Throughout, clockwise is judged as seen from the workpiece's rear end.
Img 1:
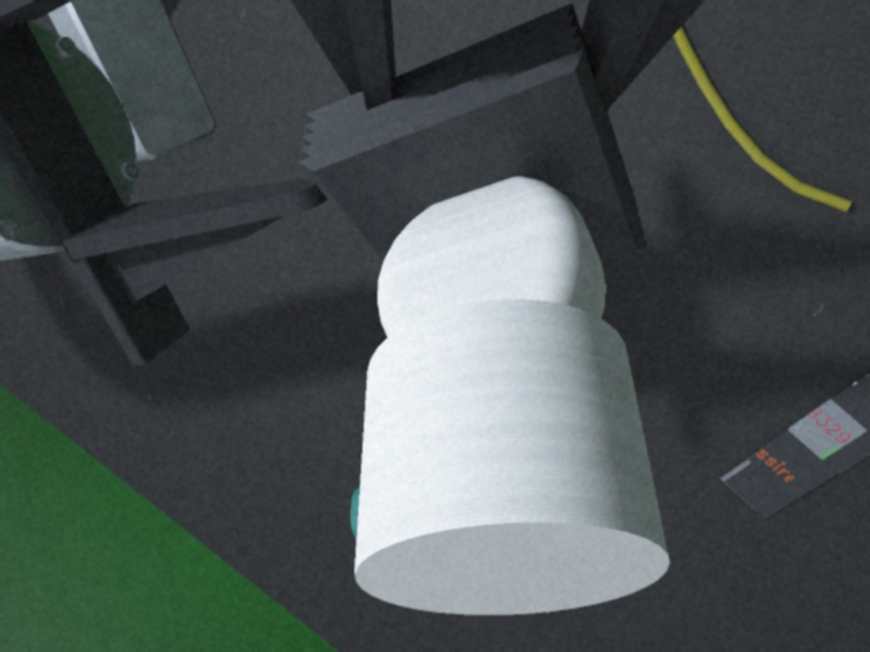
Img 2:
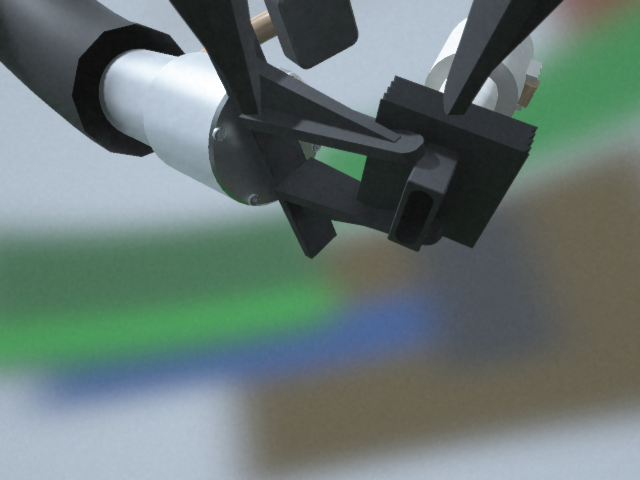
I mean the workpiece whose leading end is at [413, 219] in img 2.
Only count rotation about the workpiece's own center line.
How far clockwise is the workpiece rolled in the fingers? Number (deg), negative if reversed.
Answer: -25
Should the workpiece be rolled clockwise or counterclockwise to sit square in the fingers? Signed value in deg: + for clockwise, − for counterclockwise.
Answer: +25
